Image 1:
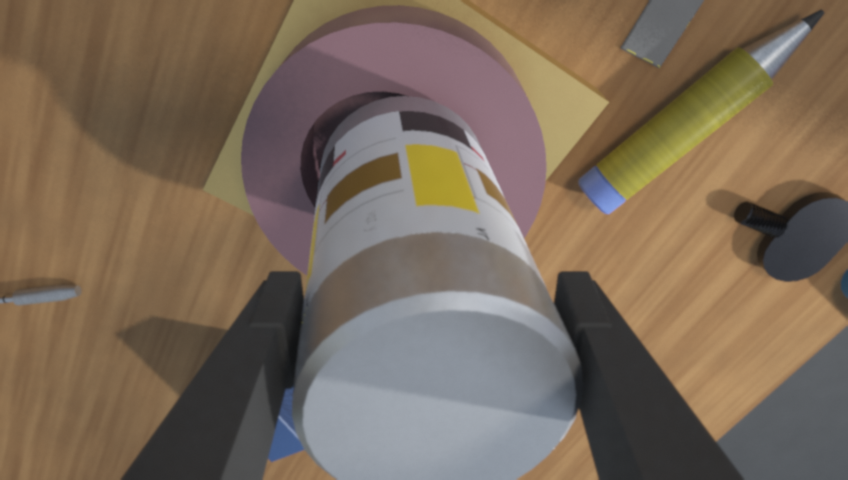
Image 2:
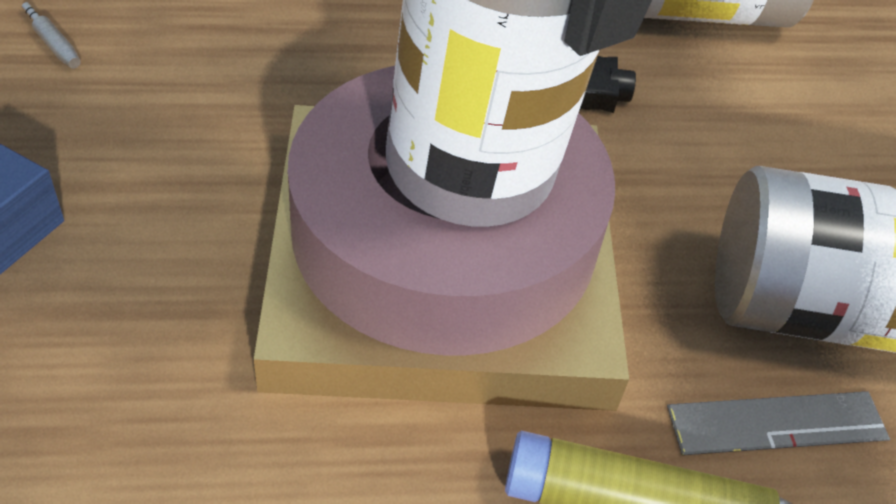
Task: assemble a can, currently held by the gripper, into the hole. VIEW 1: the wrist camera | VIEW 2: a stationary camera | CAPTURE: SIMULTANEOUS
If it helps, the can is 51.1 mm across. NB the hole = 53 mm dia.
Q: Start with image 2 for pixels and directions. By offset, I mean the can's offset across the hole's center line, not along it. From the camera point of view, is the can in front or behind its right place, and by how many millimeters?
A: In front, 4.6 mm

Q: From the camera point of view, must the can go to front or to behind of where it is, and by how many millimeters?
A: To behind, 4.6 mm

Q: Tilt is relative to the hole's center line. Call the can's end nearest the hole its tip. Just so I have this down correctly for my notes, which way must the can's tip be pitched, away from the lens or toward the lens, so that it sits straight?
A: Toward

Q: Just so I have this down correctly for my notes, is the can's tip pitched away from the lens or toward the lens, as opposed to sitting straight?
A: Away

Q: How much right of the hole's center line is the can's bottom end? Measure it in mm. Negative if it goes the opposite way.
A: 4.8

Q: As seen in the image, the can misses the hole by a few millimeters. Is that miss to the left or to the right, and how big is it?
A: To the right, 4.8 mm
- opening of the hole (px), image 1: (382, 172)
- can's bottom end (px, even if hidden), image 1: (402, 173)
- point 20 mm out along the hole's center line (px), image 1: (378, 201)
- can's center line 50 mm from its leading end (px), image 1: (416, 260)
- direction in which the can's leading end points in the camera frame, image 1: [-0.10, -0.52, 0.85]
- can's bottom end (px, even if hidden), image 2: (470, 161)
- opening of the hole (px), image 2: (455, 155)
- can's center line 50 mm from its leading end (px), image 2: (498, 36)
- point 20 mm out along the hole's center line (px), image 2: (461, 106)
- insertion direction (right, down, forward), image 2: [-0.08, 0.64, 0.76]
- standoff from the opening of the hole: 2.9 mm
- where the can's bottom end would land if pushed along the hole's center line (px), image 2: (469, 168)
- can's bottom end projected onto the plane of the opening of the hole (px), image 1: (403, 169)

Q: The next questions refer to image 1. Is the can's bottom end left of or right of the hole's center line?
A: right

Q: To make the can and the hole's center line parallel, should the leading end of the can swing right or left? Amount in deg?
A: right, 6°
